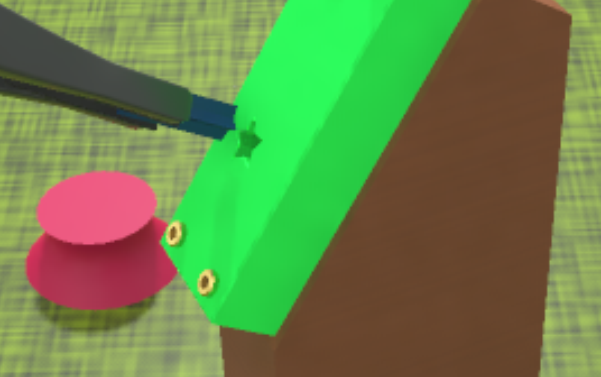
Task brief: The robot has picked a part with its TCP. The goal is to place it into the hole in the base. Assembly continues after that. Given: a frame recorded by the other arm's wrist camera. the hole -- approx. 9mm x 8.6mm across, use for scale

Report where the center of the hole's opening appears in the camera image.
[246, 142]
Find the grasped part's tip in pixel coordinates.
[226, 120]
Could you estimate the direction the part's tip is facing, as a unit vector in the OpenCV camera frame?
[0.75, 0.12, 0.66]
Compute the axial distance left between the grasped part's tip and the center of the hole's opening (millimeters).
2.0 mm
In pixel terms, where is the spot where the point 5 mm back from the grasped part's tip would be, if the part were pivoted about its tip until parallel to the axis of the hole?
[205, 114]
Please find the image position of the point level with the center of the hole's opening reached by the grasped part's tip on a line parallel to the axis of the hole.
[235, 123]
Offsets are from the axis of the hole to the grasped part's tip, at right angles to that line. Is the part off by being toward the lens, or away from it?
Away from the lens, 5.7 mm.
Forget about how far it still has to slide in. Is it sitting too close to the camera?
No
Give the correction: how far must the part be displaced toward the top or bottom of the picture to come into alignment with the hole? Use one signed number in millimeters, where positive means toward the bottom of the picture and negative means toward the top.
+3.0 mm
